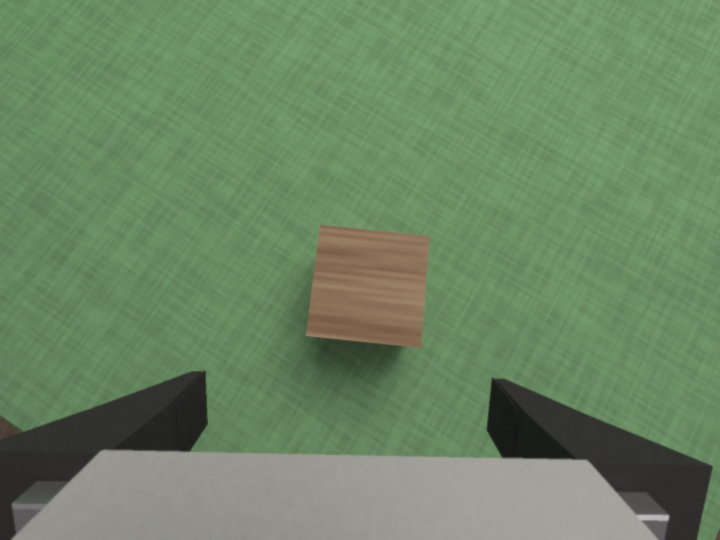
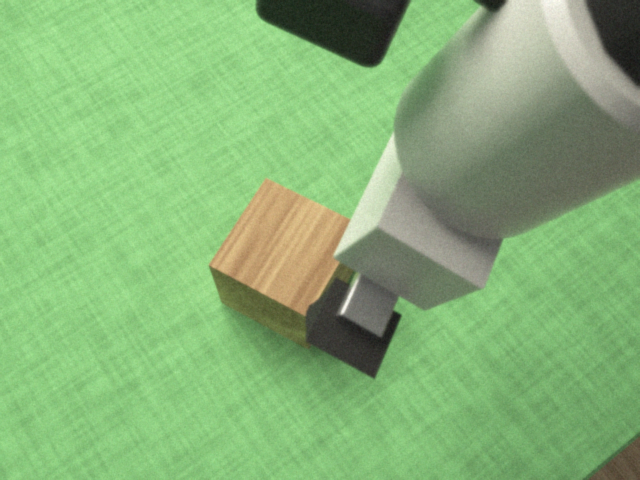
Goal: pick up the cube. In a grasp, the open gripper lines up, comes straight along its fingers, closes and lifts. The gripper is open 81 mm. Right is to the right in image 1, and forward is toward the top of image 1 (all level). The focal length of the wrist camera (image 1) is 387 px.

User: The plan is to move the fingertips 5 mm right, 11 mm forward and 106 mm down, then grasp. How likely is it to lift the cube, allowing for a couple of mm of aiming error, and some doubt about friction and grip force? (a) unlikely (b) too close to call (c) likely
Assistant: b

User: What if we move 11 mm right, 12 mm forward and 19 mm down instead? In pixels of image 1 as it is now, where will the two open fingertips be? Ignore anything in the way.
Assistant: (262, 351) and (498, 357)

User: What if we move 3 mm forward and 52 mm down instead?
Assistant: (252, 370) and (445, 375)

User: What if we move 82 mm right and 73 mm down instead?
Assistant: (436, 373) and (605, 377)

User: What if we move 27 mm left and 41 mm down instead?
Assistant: (175, 381) and (383, 386)
